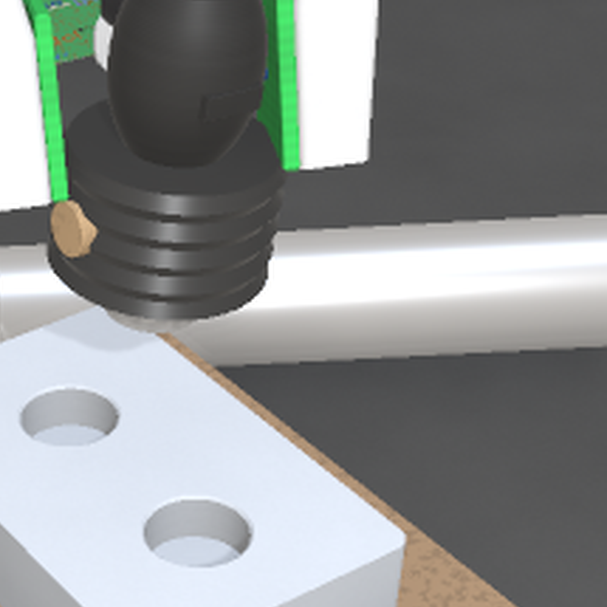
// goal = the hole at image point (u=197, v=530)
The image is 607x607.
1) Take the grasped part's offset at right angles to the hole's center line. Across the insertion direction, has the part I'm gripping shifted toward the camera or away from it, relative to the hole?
It has shifted away from the camera.
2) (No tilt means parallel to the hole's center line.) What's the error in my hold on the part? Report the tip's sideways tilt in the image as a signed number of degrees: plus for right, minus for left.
-6°
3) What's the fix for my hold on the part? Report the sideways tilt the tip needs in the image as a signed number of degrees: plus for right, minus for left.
6°
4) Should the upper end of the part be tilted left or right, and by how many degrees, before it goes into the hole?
Left, 6 degrees
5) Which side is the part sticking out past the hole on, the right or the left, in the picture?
left
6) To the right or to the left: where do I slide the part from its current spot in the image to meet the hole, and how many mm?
To the right, 7.6 mm
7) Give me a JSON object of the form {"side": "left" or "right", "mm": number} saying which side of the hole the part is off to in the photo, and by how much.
{"side": "left", "mm": 7.6}
